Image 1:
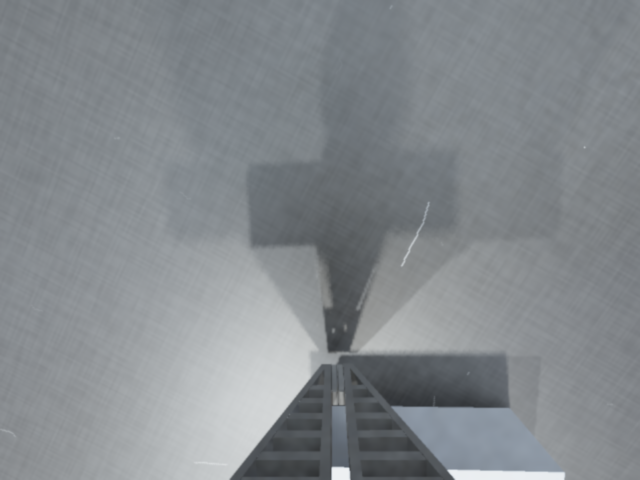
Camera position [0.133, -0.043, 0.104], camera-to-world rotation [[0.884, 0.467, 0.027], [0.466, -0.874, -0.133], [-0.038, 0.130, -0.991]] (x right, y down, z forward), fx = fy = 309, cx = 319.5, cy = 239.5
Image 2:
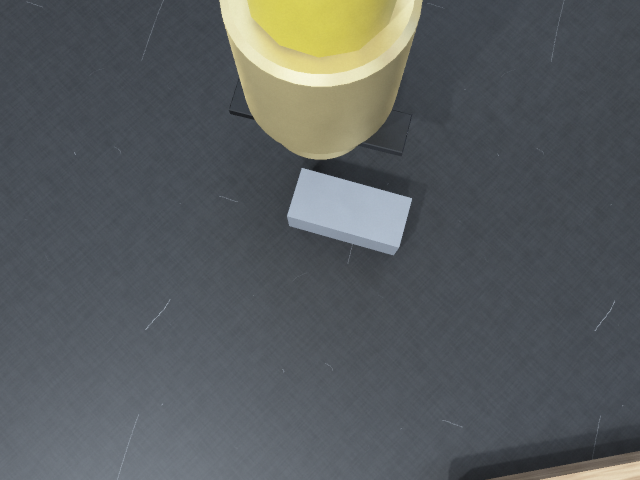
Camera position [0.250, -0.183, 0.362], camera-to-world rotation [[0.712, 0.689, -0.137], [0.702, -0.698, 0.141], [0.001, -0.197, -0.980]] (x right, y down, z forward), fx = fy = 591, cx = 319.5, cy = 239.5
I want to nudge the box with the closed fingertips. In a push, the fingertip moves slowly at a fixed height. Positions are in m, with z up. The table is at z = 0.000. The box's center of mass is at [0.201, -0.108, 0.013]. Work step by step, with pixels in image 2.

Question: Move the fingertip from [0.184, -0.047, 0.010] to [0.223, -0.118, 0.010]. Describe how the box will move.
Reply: Center of mass: [348, 212]
Path: [396, 128] to [362, 250]
Looking along the push, its line passes 0.014 m left of the center of mass.
Pushing on the left turns it clockwise.
Answer: It slides, and turns clockwise by about 45° (seen from above).
